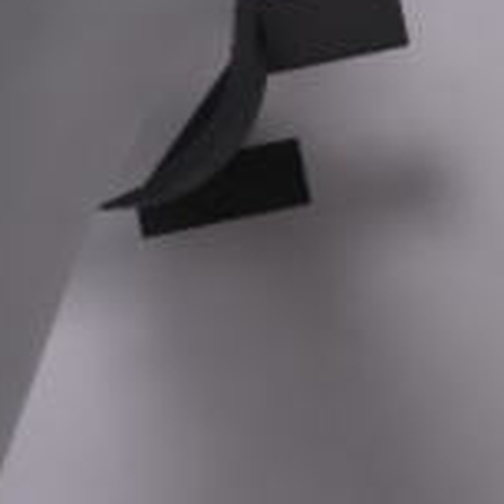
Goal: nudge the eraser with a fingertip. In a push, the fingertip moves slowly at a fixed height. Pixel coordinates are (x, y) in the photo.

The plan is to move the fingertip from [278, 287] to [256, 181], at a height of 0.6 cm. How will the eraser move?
It slides, and turns counterclockwise by about 25° (seen from above).
